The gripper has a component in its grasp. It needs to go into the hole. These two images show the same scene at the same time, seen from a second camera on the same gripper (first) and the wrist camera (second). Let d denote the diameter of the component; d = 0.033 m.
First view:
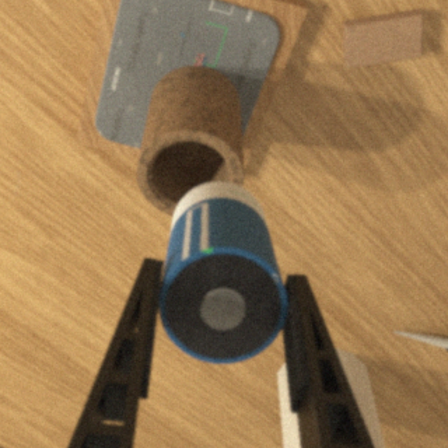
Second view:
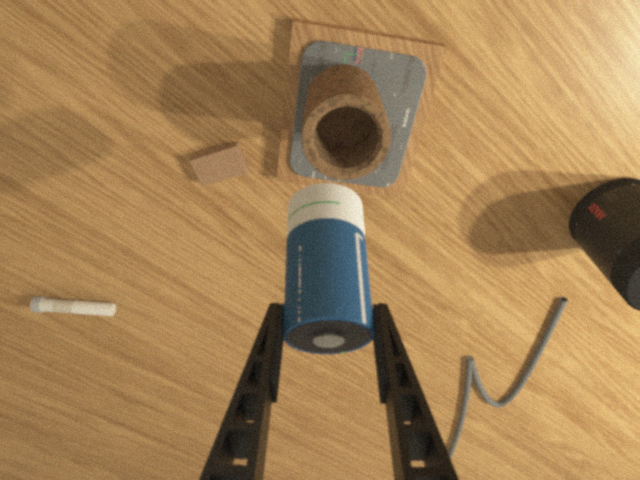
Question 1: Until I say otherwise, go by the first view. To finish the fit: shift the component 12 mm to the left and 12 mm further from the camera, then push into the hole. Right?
Not yet. Swing the component's tail end 19.5° further from the camera, pivoting on its tip. Then make that move, and push it straight in.
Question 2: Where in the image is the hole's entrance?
[190, 177]
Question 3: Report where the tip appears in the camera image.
[219, 226]
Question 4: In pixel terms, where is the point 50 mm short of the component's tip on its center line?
[222, 288]
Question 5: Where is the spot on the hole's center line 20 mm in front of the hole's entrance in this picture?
[188, 205]
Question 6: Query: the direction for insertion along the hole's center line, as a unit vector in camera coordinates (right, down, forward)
[0.01, -0.57, 0.82]
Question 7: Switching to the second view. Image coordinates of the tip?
[324, 208]
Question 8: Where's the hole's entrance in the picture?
[346, 140]
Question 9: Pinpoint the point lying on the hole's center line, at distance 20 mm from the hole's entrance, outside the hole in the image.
[347, 156]
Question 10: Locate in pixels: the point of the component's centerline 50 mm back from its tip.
[327, 310]
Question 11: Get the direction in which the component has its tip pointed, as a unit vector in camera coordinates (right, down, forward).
[-0.02, -0.81, 0.59]
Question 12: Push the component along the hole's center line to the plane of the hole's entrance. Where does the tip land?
[325, 163]
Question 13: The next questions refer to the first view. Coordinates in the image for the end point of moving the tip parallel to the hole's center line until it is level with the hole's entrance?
[219, 154]
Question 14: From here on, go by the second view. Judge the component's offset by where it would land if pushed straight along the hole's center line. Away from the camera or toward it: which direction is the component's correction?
Toward the camera.
